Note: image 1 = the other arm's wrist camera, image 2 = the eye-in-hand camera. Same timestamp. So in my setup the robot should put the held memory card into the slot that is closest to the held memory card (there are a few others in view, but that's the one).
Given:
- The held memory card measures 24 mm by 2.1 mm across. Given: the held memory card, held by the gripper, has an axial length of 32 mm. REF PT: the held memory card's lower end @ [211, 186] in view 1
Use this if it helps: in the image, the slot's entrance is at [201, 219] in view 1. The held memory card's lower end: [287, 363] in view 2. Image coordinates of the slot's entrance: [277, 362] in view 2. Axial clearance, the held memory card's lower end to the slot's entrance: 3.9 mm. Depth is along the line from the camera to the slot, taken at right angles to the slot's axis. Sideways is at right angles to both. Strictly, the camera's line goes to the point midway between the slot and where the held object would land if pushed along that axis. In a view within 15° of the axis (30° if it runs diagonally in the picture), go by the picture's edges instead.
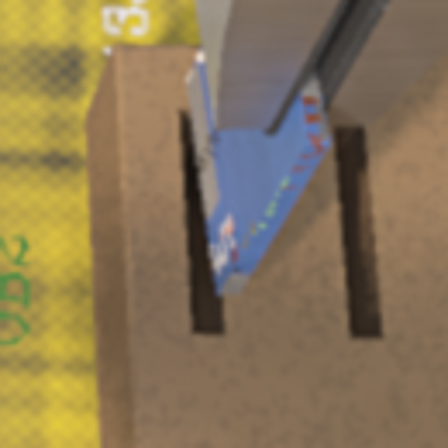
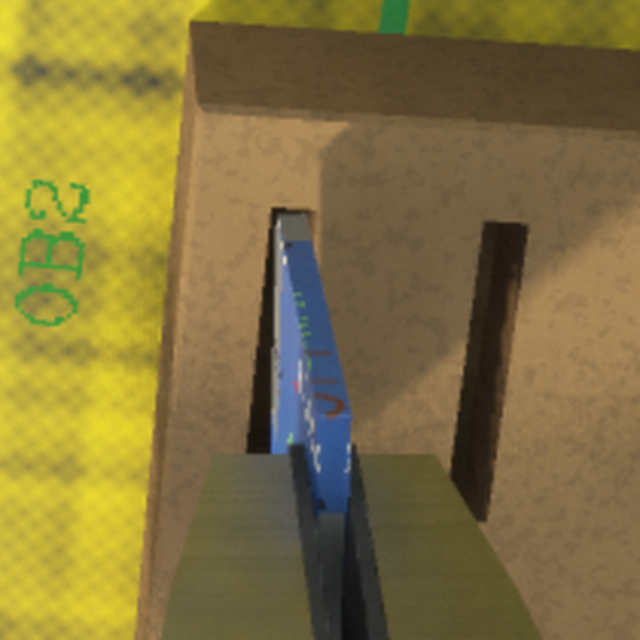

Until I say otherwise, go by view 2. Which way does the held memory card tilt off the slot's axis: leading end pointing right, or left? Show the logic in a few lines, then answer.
Leading end at [287, 363]
30 mm back along its center line: [326, 568]
If it were straight, that would be at [314, 576]
The difference has a component of 12.8 px right
At about 15.56 px/mm, that's 12.8 / 15.56 = 0.8 mm
Its back end leans asin(0.8 / 30) = 2° that way, so its leading end points left
So: Left
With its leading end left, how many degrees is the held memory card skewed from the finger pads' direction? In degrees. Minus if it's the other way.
1
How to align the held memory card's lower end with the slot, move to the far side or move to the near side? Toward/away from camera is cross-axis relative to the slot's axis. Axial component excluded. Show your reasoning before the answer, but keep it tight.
View 2: leading end at [287, 363], slot at [277, 362]
View 1: leading end at [211, 186], slot at [201, 219]
Let g be the gap along the axis, d the offset away from view 2's camera, and s the offset to the right in view 2
s ≈ 0.7 mm
In view 2 it looks 0.2 mm out along the axis: 0.46 g + 0.89 d = 0.2
In view 1 it looks 3.4 mm out along the axis: 0.47 g - 0.68 d + 0.56 s = 3.4
Solving: g = 3.8 mm, d = -1.8 mm
So: Far side
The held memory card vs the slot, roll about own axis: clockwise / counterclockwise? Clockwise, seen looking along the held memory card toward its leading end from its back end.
Counterclockwise
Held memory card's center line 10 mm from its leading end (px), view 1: [237, 139]
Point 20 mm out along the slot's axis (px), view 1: [247, 130]
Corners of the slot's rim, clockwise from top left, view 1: [177, 107], [211, 108], [225, 335], [191, 334]
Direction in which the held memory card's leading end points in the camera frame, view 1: [-0.02, 0.39, 0.92]
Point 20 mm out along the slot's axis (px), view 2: [293, 495]
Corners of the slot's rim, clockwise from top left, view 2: [271, 206], [317, 209], [284, 510], [239, 507]
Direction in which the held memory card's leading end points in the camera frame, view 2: [-0.02, -0.38, 0.92]
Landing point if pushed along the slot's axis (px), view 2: [284, 339]
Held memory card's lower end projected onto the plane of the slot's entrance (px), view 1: [203, 203]
